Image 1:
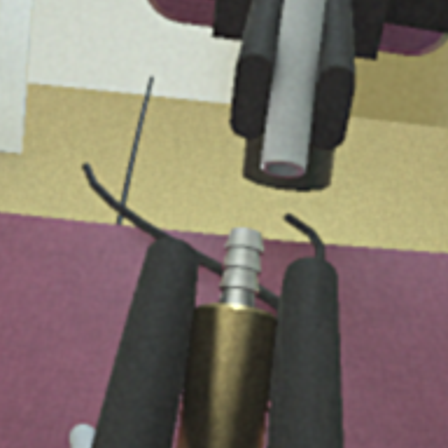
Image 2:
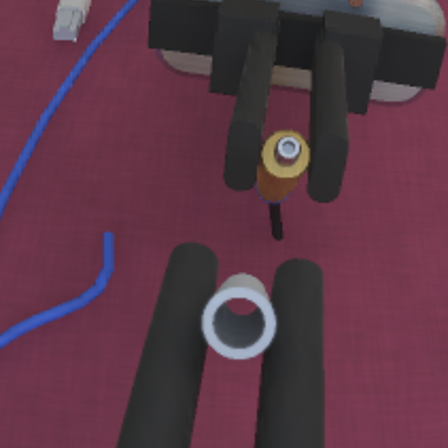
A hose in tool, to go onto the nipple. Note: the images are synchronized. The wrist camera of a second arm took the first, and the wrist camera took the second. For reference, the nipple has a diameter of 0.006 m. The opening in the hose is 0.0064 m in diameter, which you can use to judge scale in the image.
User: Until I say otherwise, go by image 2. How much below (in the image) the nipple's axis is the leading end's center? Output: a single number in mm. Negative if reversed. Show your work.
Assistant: Leading end at (242, 297), nipple at (288, 147)
Gap along the axis ≈ 23.2 mm
Pushed straight on, it lands at (243, 290)
Its miss has a component of 143.7 px down in the image
Scale that way ≈ 4.6 px/mm
Offset = 143.7 / 4.6 = 31.2 mm
Answer: 31.2

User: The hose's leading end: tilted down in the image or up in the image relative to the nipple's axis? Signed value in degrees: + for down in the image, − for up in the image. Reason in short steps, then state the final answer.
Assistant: Leading end at (242, 297)
30 mm back along its center line: (240, 312)
If it were straight, that would be at (240, 312)
The difference has a component of 0.0 px up in the image
At about 7.01 px/mm, that's 0.0 / 7.01 = 0.0 mm
Its tail end leans asin(0.0 / 30) = 0° that way
Answer: 0

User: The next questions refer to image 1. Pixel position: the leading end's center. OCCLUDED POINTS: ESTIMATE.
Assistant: (283, 169)

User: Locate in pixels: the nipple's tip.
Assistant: (246, 232)

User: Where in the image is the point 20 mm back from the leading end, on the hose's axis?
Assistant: (294, 80)

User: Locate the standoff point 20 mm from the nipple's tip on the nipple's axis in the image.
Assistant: (263, 111)

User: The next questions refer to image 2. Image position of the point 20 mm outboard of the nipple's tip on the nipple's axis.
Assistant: (294, 132)

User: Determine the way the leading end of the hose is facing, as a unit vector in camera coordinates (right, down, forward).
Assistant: [-0.11, 0.13, 0.99]

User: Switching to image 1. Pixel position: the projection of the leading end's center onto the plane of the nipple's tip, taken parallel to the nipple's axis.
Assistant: (269, 284)
